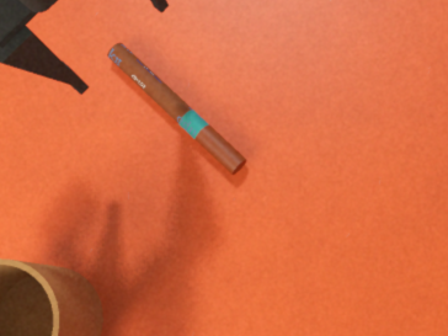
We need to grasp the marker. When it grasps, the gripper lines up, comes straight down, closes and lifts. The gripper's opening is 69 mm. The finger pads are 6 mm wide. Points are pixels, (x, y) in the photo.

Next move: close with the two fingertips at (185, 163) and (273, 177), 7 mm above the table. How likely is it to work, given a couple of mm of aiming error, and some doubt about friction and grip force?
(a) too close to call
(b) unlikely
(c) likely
b
